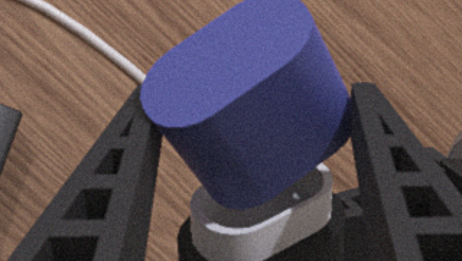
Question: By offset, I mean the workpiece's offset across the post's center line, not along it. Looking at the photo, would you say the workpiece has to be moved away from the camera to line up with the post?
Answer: No
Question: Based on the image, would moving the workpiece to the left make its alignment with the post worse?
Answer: No
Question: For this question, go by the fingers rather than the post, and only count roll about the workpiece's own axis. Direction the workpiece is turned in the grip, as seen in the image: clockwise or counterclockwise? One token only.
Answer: counterclockwise
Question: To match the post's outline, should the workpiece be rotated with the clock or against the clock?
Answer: against
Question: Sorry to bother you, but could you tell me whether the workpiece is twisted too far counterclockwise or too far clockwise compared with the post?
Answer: Clockwise
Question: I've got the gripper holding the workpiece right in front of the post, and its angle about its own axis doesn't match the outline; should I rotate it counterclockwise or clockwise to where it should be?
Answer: Rotate it 12° counterclockwise.
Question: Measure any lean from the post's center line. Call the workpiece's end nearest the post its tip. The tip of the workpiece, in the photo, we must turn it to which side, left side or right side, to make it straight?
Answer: left
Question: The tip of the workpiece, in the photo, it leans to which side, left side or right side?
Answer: right
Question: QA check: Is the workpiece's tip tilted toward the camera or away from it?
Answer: The tip is tilted 17° away from the camera.
